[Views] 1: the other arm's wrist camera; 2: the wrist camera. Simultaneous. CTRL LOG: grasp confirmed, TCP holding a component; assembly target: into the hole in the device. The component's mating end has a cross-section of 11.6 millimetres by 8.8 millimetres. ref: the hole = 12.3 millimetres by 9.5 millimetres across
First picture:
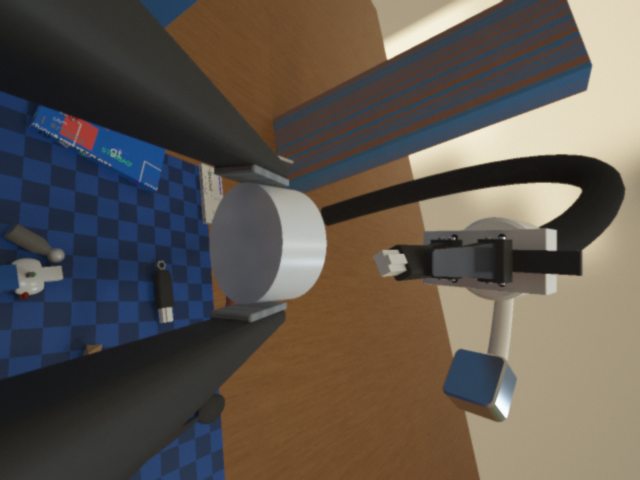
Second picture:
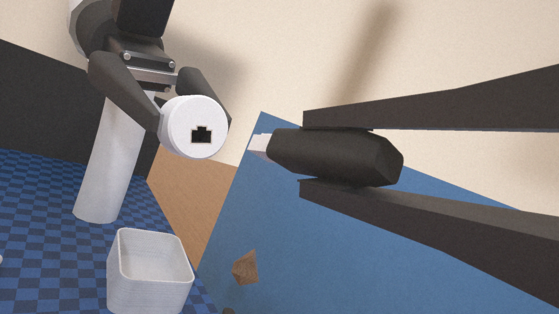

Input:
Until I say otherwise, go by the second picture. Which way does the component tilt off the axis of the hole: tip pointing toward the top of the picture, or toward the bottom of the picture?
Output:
down
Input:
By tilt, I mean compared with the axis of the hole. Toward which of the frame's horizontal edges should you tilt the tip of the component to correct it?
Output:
Toward the top edge
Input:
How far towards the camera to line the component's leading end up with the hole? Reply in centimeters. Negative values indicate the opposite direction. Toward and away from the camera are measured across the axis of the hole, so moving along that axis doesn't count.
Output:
-0.89
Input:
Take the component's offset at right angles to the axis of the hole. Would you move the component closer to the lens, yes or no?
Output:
No
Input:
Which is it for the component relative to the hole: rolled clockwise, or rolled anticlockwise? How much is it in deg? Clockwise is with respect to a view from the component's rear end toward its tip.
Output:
26° clockwise
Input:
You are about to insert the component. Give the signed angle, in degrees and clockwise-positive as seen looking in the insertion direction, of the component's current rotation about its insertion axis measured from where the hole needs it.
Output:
+26°
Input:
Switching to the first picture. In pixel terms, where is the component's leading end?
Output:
(381, 263)
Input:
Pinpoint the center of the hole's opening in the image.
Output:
(278, 242)
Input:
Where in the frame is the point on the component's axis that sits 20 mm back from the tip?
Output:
(402, 262)
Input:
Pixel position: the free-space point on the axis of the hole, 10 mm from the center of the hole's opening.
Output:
(298, 243)
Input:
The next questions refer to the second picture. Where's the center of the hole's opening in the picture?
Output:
(201, 136)
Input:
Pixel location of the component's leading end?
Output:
(260, 148)
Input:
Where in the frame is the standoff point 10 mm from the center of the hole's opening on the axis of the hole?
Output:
(209, 137)
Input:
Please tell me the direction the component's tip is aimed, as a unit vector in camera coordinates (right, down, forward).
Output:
[-0.66, -0.08, 0.75]
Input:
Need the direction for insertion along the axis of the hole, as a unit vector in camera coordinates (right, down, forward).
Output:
[-0.65, -0.12, 0.75]
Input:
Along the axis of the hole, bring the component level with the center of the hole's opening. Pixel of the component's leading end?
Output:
(186, 136)
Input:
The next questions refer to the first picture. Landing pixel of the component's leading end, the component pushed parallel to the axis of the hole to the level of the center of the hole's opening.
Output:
(278, 267)
